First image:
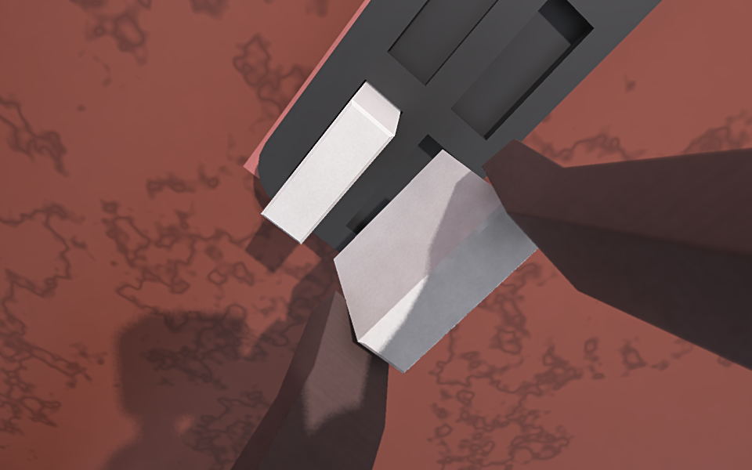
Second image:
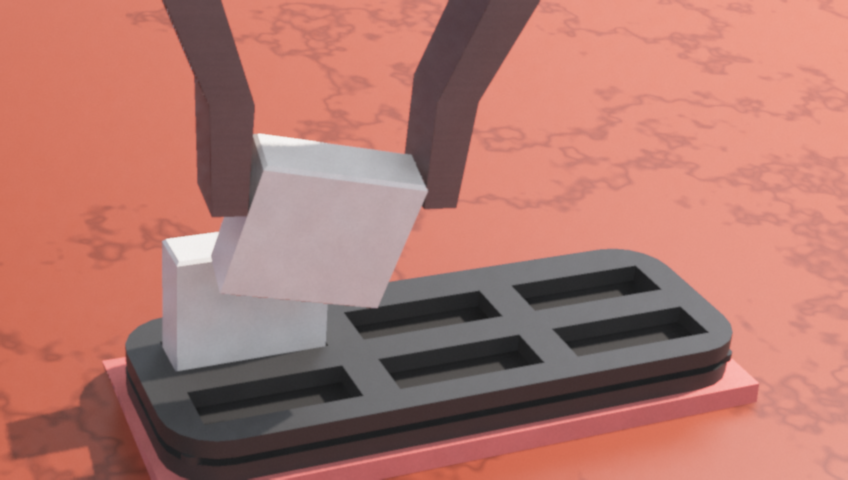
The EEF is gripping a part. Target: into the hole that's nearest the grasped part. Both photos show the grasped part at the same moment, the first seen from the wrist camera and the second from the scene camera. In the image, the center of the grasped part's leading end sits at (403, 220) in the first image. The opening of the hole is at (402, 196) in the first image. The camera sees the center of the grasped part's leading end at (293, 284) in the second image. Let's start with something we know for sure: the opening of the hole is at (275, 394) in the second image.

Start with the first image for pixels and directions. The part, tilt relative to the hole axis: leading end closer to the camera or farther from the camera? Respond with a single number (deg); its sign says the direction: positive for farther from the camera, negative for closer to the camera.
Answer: 2
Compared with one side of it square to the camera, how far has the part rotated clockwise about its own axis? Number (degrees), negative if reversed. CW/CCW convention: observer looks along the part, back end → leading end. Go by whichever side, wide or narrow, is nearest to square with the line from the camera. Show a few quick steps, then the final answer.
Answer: Across its leading end, its midline runs from (353, 269) to (455, 168)
Square to the camera, that would run from (344, 260) to (463, 178)
So it's rolled about 11° counterclockwise
=> -11
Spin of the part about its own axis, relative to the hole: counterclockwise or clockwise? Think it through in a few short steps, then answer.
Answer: Across its leading end, its midline runs from (353, 269) to (455, 168)
Matched to the hole, that would run from (359, 273) to (450, 163)
So it's rolled about 6° clockwise
=> Clockwise
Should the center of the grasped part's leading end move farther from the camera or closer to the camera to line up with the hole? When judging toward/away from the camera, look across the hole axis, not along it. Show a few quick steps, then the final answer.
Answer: The first image: leading end at (403, 220), hole at (402, 196)
The second image: leading end at (293, 284), hole at (275, 394)
Let g be the gap along the axis, d the offset away from the first image's camera, and s the offset to the right in the first image
s ≈ 1.2 mm
In the first image it looks 6.2 mm out along the axis: 0.35 g + 0.94 d - 0.01 s = 6.2
In the second image it looks 26.3 mm out along the axis: 0.83 g - 0.45 d - 0.32 s = 26.3
Solving: g = 29.7 mm, d = -4.5 mm
=> Farther
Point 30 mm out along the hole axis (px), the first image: (397, 235)
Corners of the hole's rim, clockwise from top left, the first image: (427, 133), (463, 164), (379, 252), (345, 225)
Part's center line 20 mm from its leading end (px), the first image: (426, 253)
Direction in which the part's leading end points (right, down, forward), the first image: [-0.22, -0.40, 0.89]
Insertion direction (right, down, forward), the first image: [0.08, -0.42, 0.91]
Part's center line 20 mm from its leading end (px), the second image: (318, 220)
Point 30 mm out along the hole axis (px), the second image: (279, 289)
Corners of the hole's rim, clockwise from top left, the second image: (186, 392), (342, 365), (363, 395), (204, 425)
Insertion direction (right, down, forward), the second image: [-0.07, 0.88, 0.46]
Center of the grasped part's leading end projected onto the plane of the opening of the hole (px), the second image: (289, 387)
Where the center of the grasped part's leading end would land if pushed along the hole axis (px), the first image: (407, 183)
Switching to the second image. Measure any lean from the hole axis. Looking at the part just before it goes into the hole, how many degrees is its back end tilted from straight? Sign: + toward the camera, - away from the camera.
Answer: +8°
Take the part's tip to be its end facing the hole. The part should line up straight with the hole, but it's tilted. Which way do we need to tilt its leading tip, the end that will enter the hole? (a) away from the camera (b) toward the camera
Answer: b
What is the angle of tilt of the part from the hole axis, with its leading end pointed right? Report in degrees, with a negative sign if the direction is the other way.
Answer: -15
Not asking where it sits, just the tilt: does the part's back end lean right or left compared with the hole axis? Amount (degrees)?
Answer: 15° right
